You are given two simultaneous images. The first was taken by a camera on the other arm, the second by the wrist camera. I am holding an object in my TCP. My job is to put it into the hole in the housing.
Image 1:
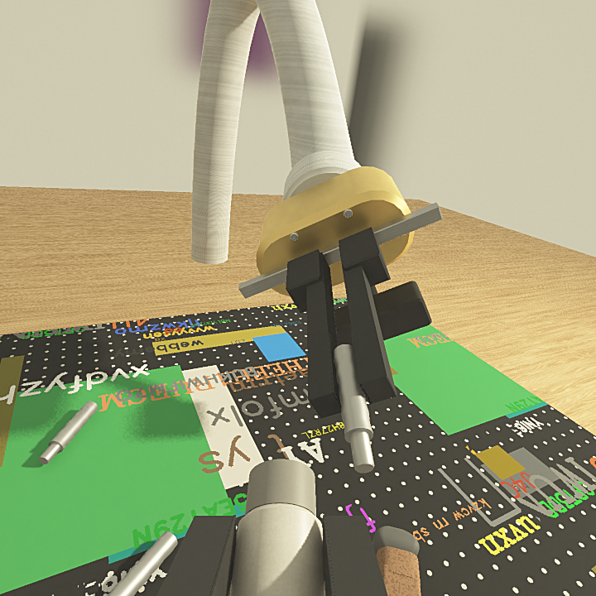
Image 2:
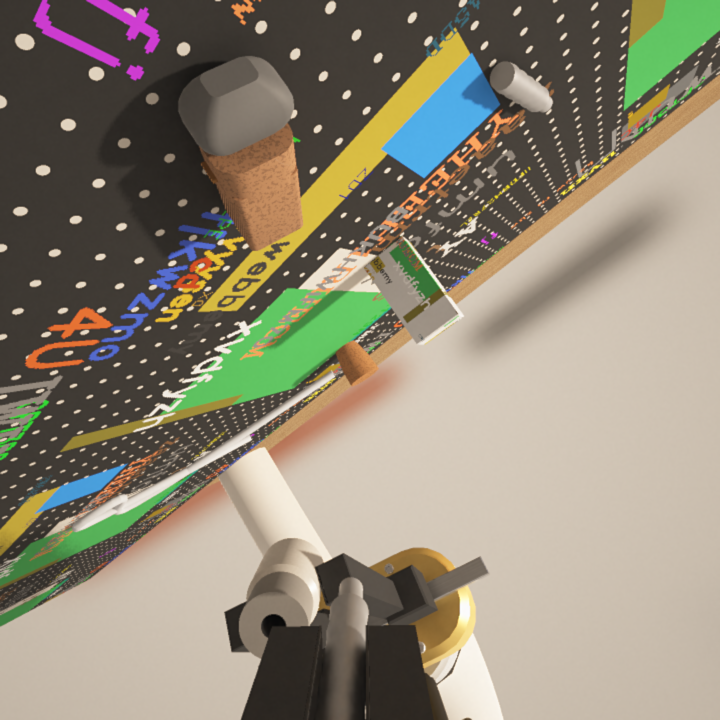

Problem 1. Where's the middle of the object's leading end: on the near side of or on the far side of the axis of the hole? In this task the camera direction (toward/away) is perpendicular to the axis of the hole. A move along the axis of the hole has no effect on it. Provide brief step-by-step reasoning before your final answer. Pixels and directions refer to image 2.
Image 2: leading end at (351, 587), hole at (273, 626)
Image 1: leading end at (364, 468), hole at (282, 477)
Let g be the gap along the axis, d the offset away from image 2's camera, and s the offset to the right in image 2
s ≈ 18.8 mm
In image 2 it looks -14.5 mm out along the axis: 0.53 g + 0.84 d - 0.1 s = -14.5
In image 1 it looks 3.1 mm out along the axis: 0.87 g + 0.37 d + 0.32 s = 3.1
Solving: g = 4.2 mm, d = -17.6 mm
So: Near side

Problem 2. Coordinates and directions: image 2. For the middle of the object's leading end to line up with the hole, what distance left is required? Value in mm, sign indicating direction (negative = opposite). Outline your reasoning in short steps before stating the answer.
Leading end at (351, 587), hole at (273, 626)
Gap along the axis ≈ 4.1 mm
Pushed straight in, it lands at (351, 580)
Its miss has a component of 66.6 px right
Scale that way ≈ 3.55 px/mm
Offset = 66.6 / 3.55 = 18.8 mm
So: +18.8

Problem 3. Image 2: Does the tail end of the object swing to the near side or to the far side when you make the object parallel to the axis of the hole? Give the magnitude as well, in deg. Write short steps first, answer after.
Leading end at (351, 587)
30 mm back along its center line: (344, 665)
If it were straight, that would be at (346, 659)
The difference has a component of 6.8 px to the far side
At about 4.75 px/mm, that's 6.8 / 4.75 = 1.4 mm
Its tail end leans asin(1.4 / 30) = 3° that way, so its leading end points to the near side
So: 3 degrees to the near side
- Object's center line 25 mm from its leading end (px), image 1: (353, 402)
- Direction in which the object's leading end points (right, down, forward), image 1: [0.03, 0.61, -0.79]
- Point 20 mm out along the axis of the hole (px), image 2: (257, 675)
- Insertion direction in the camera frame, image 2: [0.01, -0.01, 1.00]
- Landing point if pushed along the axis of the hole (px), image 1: (366, 481)

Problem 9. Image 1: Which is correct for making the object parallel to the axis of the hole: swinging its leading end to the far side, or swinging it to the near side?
Near side

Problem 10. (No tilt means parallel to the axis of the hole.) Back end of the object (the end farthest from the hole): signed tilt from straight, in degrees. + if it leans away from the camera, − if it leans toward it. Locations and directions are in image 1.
-2°

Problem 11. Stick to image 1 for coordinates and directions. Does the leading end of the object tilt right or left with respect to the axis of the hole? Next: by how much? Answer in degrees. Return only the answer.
2 degrees right
